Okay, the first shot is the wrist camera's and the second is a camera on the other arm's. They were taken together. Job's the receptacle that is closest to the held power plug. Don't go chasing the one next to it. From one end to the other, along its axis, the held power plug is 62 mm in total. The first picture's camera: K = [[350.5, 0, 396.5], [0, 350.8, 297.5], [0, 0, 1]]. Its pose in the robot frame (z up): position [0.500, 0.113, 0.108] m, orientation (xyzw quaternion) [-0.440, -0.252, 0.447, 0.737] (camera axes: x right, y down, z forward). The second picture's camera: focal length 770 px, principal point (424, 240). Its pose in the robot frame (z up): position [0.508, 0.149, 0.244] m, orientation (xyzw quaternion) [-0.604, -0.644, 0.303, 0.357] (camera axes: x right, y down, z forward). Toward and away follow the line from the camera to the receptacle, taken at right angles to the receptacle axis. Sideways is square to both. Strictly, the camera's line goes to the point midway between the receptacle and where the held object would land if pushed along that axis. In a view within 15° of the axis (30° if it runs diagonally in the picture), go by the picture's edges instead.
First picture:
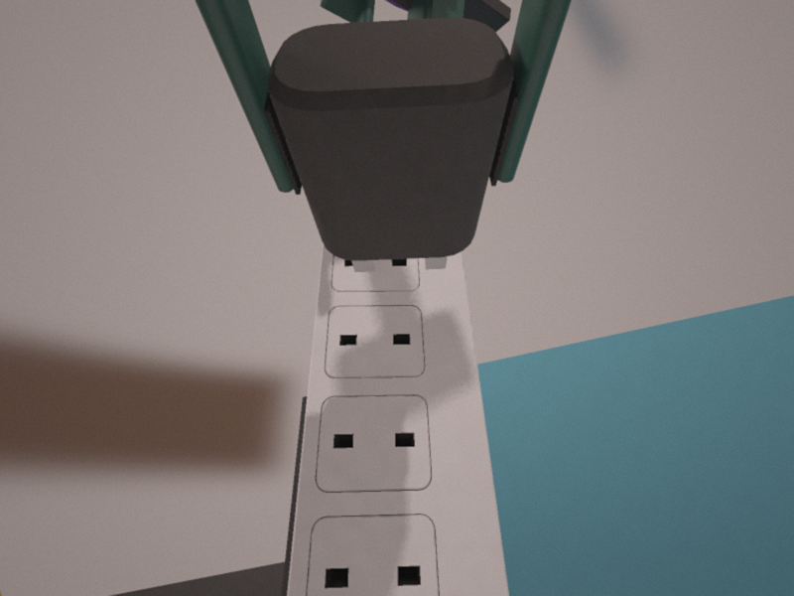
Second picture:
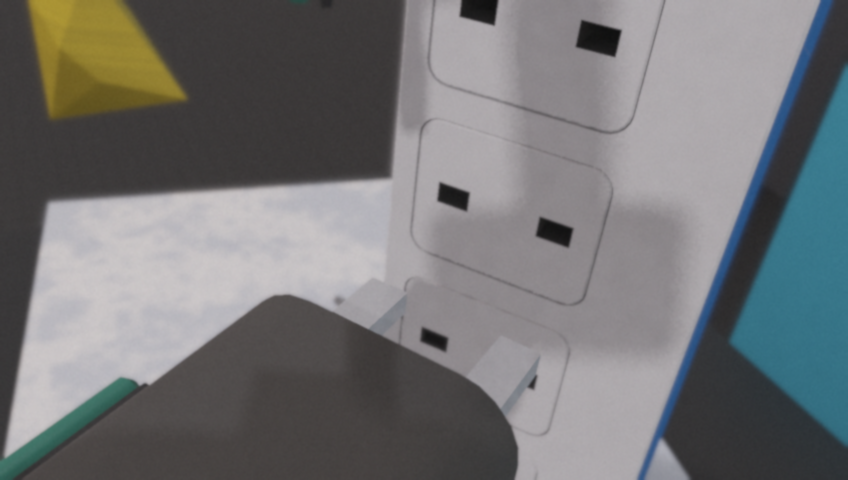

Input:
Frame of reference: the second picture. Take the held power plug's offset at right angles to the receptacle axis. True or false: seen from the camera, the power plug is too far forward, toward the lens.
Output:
True

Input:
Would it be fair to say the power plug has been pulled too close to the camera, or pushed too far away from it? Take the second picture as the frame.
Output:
pulled

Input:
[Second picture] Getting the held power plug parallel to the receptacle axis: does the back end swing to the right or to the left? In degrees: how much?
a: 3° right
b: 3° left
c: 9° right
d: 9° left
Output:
a

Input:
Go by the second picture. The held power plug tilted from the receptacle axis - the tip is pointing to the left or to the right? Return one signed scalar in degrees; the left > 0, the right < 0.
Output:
-3

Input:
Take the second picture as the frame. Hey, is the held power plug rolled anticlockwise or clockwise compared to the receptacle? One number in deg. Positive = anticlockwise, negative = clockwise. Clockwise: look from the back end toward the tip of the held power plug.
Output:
0

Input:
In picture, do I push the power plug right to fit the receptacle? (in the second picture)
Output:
No

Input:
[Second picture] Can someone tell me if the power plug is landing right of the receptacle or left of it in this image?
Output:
It's landing right of it.

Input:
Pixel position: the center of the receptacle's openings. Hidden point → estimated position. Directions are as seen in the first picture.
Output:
(375, 339)

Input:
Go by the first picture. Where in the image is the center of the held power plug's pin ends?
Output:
(399, 266)

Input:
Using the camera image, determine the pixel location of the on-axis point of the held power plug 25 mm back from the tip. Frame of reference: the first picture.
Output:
(396, 210)

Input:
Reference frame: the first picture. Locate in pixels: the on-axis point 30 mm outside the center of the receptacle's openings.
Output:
(372, 305)

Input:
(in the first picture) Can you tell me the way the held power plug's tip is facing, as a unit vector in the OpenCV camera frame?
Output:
[0.04, 0.49, 0.87]

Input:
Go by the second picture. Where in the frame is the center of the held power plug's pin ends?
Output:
(452, 322)

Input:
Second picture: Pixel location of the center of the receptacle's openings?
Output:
(502, 214)

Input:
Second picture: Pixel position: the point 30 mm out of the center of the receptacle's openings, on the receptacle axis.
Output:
(433, 291)

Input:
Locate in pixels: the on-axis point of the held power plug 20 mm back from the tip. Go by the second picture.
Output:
(376, 402)

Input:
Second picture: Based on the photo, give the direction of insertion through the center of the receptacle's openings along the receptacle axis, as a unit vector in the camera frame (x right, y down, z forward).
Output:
[0.47, -0.46, 0.75]

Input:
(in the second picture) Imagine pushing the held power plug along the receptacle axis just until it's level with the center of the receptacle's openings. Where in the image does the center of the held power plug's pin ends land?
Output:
(552, 198)

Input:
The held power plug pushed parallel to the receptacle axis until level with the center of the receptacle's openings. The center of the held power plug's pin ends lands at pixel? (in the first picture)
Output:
(397, 323)
